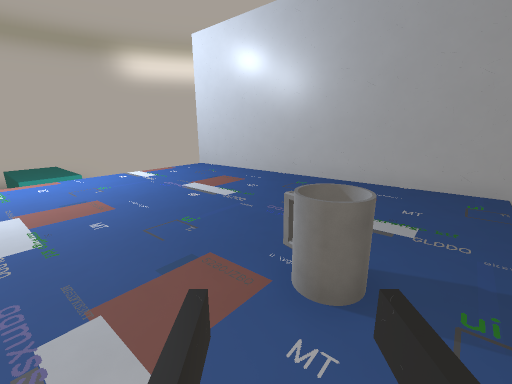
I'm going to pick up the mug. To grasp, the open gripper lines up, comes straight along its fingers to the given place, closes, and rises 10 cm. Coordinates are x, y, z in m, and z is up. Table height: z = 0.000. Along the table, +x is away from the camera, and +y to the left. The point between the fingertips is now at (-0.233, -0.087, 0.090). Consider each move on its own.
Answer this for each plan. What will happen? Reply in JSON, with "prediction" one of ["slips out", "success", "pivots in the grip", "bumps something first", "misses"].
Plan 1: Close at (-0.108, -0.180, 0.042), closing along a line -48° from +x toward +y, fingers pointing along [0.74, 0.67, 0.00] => {"prediction": "misses"}
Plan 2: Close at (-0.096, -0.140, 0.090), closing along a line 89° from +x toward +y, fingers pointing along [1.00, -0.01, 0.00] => {"prediction": "bumps something first"}
